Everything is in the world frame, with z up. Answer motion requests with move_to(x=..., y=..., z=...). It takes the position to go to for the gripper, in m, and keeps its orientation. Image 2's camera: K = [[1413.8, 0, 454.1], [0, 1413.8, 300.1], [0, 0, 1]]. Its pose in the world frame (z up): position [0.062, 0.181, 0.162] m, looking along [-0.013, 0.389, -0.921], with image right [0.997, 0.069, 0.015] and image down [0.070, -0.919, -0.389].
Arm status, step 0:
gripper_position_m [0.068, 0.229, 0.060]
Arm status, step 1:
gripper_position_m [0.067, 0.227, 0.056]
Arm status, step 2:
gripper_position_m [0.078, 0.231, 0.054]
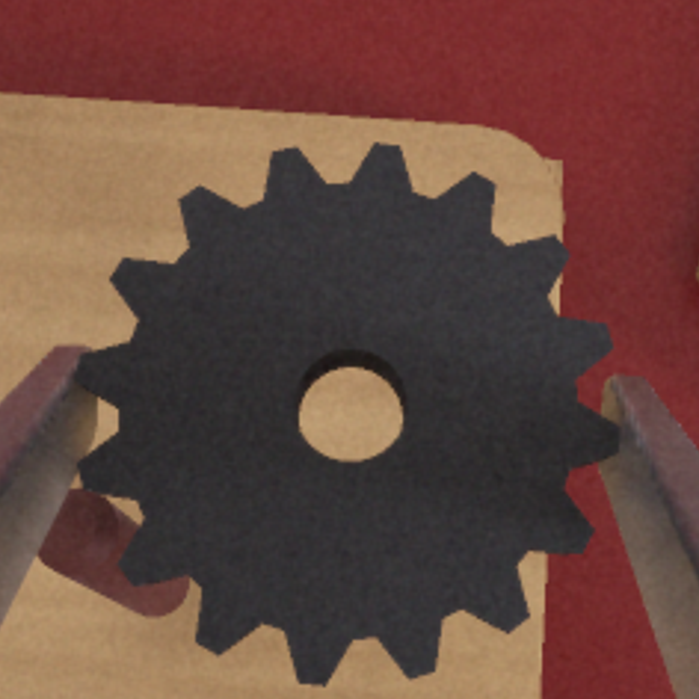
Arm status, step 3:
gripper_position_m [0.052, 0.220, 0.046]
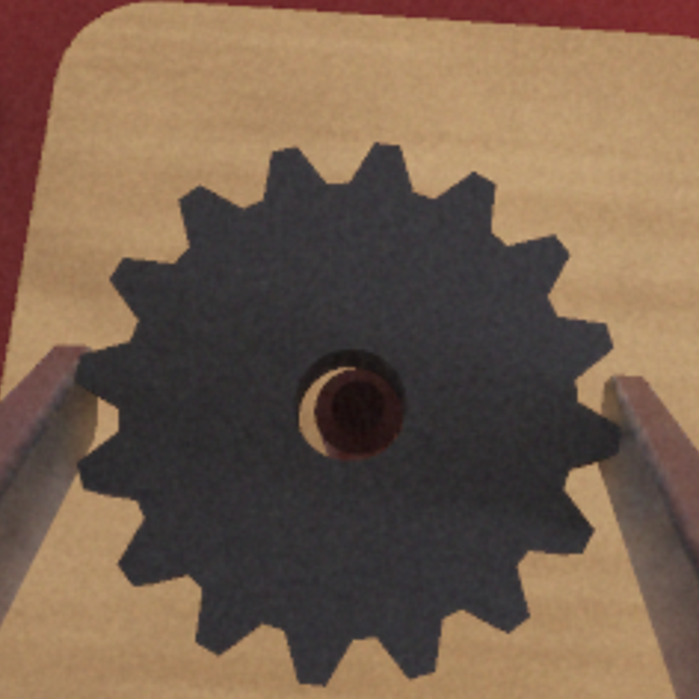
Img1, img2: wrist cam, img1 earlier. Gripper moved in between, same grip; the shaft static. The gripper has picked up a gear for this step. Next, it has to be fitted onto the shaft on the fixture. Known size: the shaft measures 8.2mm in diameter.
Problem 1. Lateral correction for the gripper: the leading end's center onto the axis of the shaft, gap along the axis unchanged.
move_to(x=0.052, y=0.222, z=0.046)
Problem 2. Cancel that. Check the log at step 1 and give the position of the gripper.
[0.067, 0.227, 0.056]
